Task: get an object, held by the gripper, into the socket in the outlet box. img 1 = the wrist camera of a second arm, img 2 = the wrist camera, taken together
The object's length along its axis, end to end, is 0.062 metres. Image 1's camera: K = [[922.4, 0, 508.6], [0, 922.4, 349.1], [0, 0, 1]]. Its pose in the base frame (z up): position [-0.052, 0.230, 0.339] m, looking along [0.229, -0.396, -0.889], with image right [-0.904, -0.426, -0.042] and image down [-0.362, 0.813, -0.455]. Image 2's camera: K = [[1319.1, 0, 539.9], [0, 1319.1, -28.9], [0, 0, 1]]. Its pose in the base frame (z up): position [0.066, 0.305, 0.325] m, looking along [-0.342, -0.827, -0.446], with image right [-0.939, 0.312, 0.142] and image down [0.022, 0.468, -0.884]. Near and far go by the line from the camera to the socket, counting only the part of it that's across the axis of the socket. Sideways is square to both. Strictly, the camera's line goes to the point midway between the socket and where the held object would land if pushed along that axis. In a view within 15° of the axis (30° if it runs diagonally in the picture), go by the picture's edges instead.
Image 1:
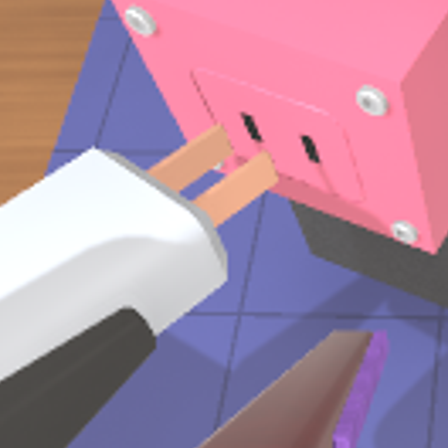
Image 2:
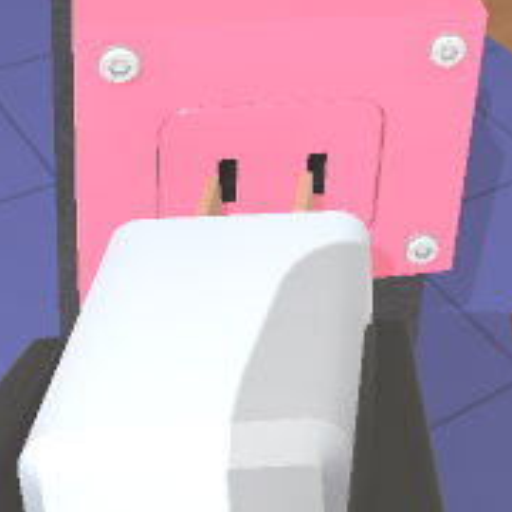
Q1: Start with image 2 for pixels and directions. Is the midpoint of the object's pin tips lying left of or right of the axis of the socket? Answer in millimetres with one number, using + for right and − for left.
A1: -2

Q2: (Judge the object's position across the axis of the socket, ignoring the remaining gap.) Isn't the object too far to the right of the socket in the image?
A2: No

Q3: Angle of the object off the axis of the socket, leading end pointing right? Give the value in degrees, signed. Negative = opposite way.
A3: 12

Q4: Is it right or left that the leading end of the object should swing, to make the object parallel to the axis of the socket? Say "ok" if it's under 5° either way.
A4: Left

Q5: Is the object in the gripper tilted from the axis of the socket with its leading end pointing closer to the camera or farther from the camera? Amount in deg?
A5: 11° farther

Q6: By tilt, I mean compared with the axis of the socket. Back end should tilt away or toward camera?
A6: away

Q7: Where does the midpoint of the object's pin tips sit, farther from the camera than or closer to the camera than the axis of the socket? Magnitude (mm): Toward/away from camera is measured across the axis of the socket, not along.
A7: 3 mm closer

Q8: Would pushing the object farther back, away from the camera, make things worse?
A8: No
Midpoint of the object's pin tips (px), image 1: x=249, y=150
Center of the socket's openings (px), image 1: x=280, y=138
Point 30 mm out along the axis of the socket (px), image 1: x=188, y=266
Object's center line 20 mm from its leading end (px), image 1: x=159, y=214
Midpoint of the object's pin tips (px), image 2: x=262, y=192
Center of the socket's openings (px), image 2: x=271, y=177
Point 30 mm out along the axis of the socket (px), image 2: x=306, y=321
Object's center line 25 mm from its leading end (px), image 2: x=238, y=295
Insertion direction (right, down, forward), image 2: [-0.31, -0.47, 0.83]
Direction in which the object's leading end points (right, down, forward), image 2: [-0.08, -0.34, 0.94]
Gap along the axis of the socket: 6 mm
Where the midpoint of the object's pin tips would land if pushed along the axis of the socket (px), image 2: x=256, y=167
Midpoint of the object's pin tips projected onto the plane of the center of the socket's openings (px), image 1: x=267, y=127
